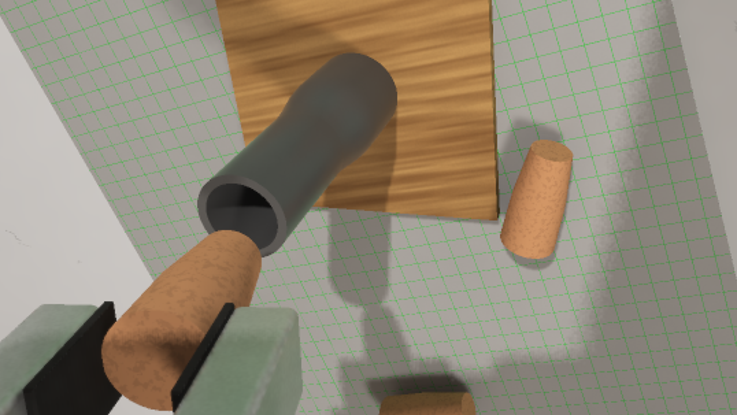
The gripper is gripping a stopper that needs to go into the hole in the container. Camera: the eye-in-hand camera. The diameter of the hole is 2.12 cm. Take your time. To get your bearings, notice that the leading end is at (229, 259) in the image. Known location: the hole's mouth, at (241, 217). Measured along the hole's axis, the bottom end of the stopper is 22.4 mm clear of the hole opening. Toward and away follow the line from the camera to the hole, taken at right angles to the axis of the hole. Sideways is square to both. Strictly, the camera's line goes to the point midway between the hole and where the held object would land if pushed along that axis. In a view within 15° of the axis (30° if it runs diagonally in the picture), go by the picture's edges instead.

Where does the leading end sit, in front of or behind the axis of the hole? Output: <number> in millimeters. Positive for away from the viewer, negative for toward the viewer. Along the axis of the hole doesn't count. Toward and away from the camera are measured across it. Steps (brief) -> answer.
Leading end at (229, 259), hole at (241, 217)
Gap along the axis ≈ 22.4 mm
Pushed straight in, it lands at (272, 210)
Its miss has a component of 25.2 px toward the viewer
Scale that way ≈ 2.82 px/mm
Offset = 25.2 / 2.82 = 8.9 mm
Answer: -8.9
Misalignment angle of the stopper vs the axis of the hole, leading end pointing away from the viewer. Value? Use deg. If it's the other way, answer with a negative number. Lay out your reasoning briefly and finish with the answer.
Leading end at (229, 259)
30 mm back along its center line: (181, 329)
If it were straight, that would be at (154, 346)
The difference has a component of 25.8 px toward the viewer
At about 3.28 px/mm, that's 25.8 / 3.28 = 7.9 mm
Its back end leans asin(7.9 / 30) = 15° that way, so its leading end points away from the viewer
Answer: 15
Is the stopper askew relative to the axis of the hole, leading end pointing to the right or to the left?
Left
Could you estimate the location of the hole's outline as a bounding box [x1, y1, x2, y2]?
[206, 183, 277, 250]
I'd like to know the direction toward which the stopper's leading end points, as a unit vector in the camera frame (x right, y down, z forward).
[0.02, -0.29, 0.96]
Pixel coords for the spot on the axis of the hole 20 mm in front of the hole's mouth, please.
(201, 260)
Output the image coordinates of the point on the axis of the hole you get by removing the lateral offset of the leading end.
(196, 266)
